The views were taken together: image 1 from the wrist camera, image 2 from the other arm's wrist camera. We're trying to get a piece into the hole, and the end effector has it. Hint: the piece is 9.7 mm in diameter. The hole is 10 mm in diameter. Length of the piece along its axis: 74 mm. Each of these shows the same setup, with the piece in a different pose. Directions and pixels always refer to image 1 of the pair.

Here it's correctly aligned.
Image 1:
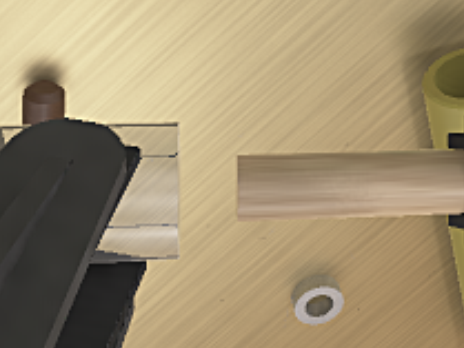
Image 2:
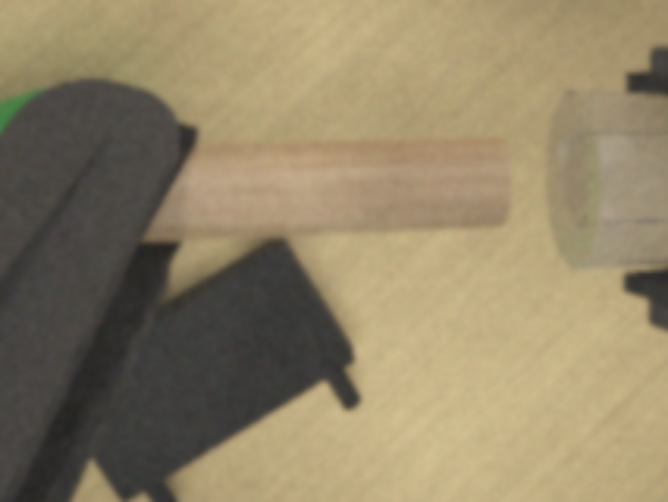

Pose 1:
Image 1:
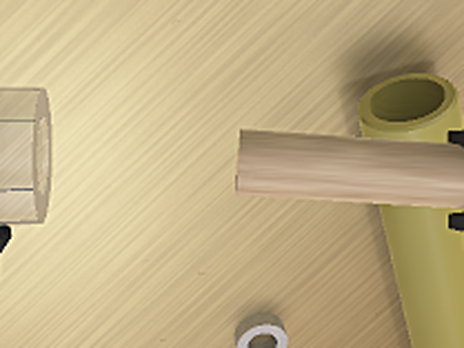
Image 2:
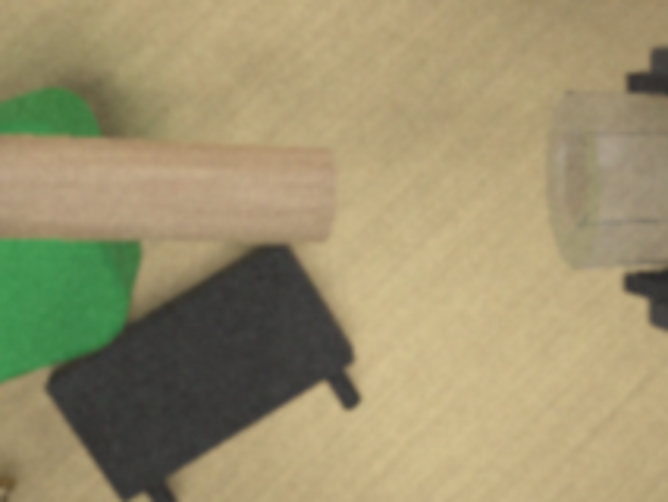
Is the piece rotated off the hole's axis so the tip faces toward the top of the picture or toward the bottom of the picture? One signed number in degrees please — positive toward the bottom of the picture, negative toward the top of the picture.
-5
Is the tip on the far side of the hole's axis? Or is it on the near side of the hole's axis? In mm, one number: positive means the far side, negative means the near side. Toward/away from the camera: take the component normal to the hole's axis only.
-3
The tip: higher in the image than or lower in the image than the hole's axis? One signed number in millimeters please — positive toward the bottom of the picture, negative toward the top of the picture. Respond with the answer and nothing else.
2
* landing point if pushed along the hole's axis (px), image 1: [39, 167]
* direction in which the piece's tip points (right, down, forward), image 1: [-0.98, -0.09, -0.20]
